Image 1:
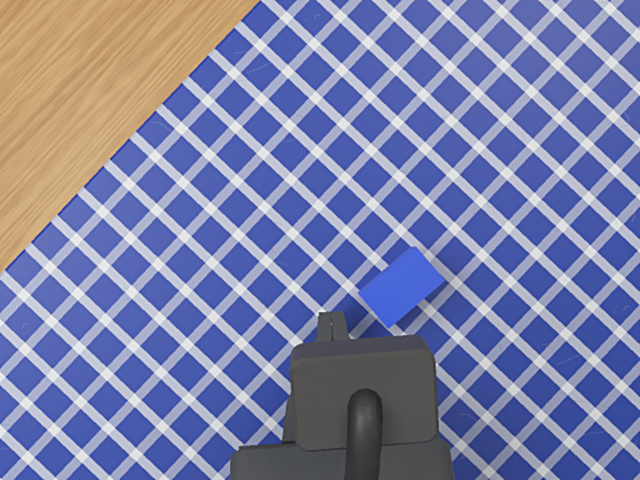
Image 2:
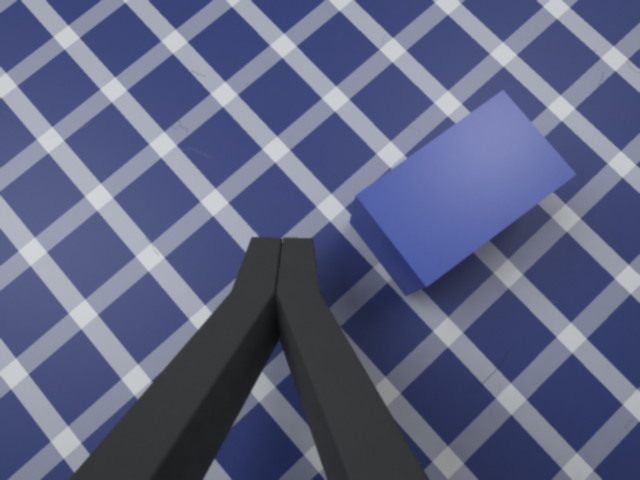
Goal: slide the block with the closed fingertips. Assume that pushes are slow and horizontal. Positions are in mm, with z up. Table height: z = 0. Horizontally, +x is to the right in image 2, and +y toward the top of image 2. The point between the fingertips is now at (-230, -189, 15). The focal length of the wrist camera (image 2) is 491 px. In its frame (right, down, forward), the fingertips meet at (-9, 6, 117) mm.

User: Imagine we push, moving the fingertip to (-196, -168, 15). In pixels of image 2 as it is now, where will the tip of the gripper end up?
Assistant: (422, 181)

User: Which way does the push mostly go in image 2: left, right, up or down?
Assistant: right

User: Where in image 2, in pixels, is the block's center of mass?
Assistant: (450, 201)

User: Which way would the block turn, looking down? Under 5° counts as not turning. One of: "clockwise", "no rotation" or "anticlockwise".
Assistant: clockwise

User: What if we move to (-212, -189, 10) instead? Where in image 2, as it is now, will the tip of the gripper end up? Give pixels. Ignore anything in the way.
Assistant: (358, 266)

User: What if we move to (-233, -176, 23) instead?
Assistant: (267, 203)
